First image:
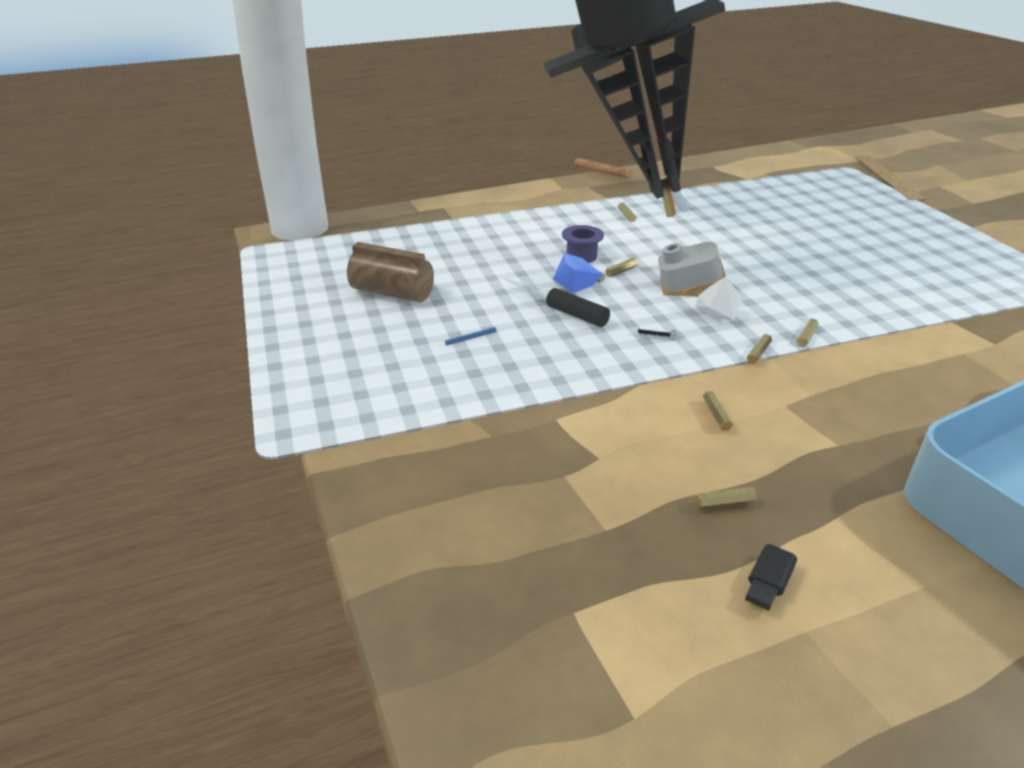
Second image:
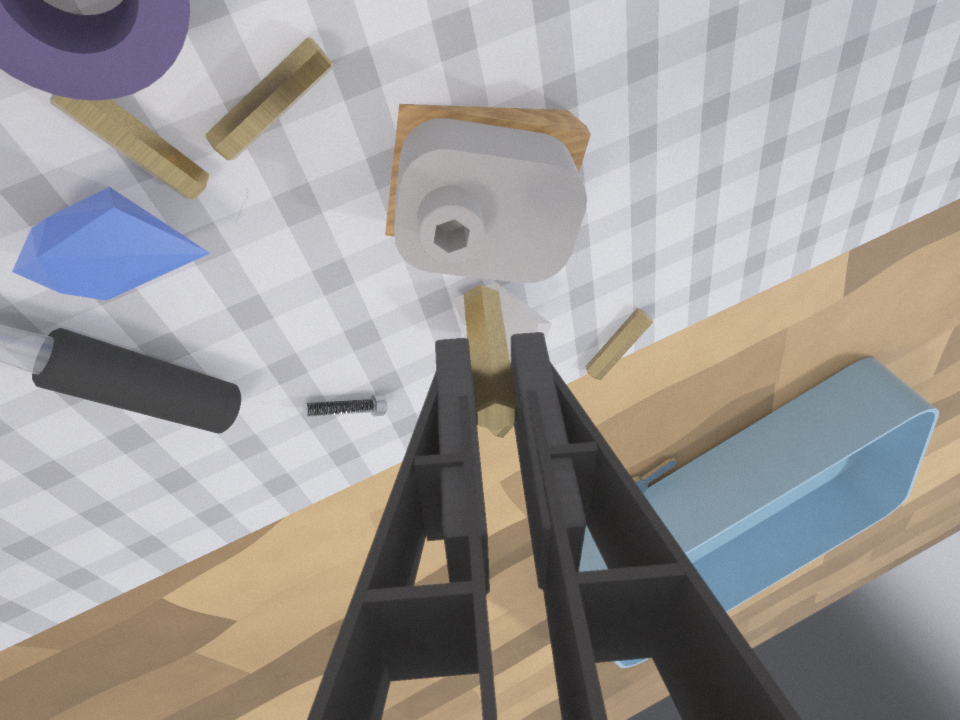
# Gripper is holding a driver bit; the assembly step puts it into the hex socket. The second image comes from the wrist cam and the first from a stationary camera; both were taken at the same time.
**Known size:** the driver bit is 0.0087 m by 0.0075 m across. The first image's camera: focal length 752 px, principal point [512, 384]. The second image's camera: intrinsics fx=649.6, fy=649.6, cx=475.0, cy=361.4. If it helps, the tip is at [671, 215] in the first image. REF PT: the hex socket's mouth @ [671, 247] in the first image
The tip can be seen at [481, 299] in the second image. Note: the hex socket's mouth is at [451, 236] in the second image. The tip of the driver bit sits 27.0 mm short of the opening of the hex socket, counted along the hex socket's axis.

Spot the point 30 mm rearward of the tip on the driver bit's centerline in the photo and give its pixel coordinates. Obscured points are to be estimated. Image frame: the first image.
[663, 181]
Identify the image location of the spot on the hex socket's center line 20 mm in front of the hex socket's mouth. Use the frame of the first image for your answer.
[666, 225]
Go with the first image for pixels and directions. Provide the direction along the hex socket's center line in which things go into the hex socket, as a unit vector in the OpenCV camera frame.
[0.32, 0.79, 0.53]
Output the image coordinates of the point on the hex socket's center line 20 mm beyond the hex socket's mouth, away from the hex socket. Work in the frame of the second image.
[456, 283]
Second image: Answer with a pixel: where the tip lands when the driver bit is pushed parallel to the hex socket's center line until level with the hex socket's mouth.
[472, 234]
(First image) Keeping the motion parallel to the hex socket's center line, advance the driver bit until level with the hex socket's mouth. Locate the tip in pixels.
[677, 245]
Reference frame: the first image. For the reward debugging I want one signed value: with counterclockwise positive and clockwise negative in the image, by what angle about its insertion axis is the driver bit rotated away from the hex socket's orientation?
13°
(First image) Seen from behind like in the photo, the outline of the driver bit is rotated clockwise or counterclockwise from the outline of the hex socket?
counterclockwise
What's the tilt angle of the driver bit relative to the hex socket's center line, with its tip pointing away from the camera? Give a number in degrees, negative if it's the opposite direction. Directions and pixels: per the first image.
3
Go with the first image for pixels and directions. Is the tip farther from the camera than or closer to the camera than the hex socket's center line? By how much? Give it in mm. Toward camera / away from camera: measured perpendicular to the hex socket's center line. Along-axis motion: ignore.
Farther, 1.2 mm
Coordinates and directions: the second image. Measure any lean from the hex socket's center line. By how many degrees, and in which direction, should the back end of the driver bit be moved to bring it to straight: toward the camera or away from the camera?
3°, toward the camera
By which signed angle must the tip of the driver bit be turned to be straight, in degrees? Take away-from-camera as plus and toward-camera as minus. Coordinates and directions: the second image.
+3°
